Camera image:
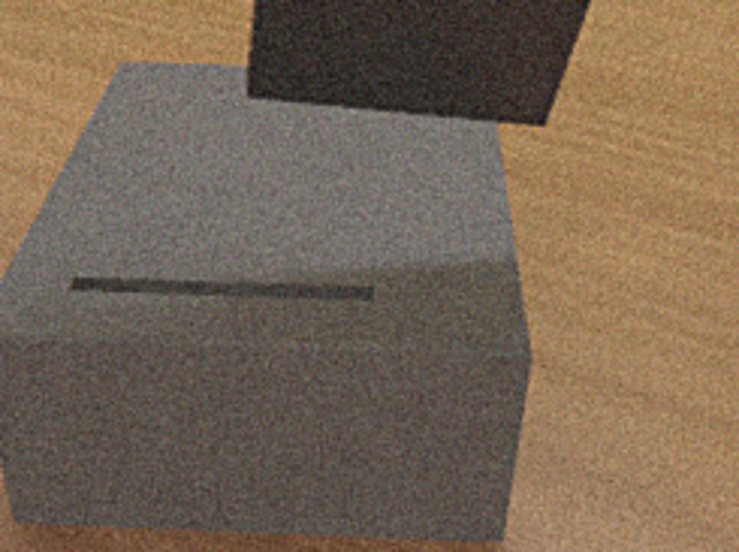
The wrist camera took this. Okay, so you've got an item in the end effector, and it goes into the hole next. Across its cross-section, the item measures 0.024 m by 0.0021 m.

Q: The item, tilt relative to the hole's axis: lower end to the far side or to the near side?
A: Far side
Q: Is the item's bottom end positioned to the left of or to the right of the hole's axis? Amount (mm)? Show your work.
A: Lower end at (397, 105), hole at (221, 288)
Gap along the axis ≈ 10.7 mm
Pushed straight in, it lands at (390, 242)
Its miss has a component of 169.1 px right
Scale that way ≈ 12.05 px/mm
Offset = 169.1 / 12.05 = 14.0 mm
So: Right, 14.0 mm
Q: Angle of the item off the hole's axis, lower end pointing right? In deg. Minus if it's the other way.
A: -8
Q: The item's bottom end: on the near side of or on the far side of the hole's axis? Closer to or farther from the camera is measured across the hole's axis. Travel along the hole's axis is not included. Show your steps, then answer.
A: Lower end at (397, 105), hole at (221, 288)
Gap along the axis ≈ 10.7 mm
Pushed straight in, it lands at (390, 242)
Its miss has a component of 47.5 px to the far side
Scale that way ≈ 5.42 px/mm
Offset = 47.5 / 5.42 = 8.8 mm
So: Far side
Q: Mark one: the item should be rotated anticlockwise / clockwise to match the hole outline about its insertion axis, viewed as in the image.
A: clockwise
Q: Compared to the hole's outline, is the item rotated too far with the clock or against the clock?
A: against
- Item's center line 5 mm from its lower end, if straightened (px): (401, 33)
